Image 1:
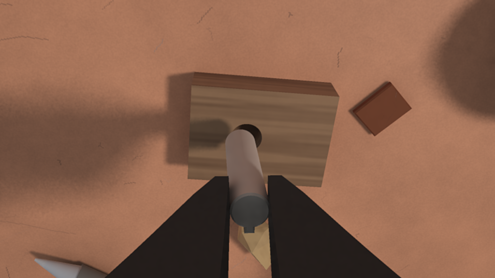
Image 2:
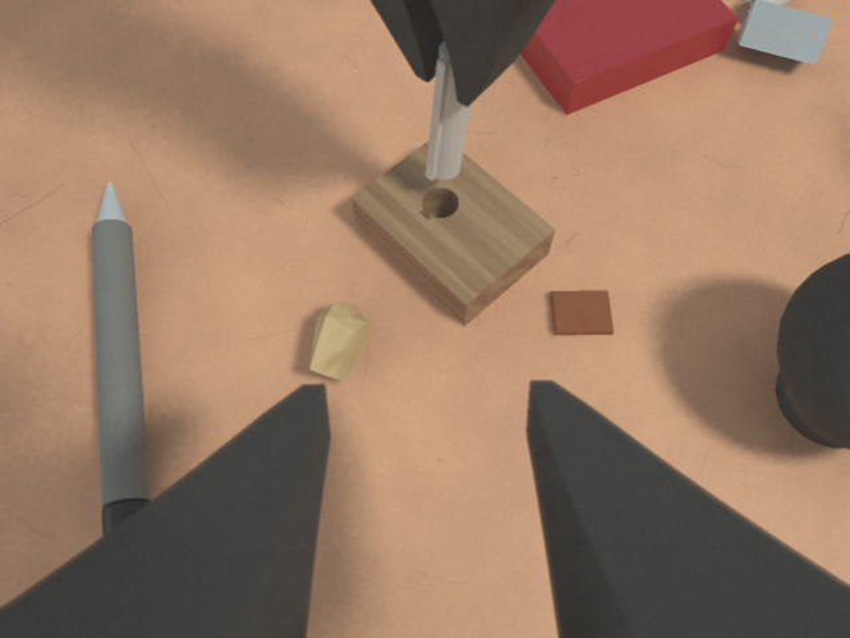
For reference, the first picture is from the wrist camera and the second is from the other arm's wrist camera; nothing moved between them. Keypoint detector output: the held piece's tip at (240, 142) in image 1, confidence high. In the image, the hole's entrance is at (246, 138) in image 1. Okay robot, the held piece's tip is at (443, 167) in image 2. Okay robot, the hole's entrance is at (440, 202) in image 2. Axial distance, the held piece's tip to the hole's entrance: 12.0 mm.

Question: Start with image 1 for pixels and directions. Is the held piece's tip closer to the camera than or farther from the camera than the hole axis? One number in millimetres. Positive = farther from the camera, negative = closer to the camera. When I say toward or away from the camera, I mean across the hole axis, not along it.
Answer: -4.4
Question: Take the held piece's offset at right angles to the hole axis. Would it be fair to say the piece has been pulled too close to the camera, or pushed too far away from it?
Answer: pulled
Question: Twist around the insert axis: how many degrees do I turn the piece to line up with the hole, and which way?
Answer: 4°, clockwise
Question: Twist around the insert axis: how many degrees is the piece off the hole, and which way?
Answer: 4°, counterclockwise
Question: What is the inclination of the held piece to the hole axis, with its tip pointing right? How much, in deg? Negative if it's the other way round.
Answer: -2
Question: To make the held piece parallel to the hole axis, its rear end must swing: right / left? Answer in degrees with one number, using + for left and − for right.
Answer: 2
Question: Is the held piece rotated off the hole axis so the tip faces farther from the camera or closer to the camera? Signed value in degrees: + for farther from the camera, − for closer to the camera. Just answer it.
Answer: 5
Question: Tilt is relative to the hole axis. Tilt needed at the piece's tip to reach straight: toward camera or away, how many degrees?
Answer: Toward, 5°
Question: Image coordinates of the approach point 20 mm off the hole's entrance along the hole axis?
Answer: (248, 164)
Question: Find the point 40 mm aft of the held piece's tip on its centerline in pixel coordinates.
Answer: (248, 199)
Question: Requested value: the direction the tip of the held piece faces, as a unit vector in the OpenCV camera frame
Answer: [-0.07, -0.37, 0.93]
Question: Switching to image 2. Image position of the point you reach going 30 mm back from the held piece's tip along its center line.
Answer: (453, 96)
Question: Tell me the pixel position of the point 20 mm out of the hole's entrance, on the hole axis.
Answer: (441, 164)
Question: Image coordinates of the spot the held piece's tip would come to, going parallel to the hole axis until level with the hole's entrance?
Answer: (443, 190)
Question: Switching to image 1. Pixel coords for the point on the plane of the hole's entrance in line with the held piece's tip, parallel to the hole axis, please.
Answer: (239, 128)
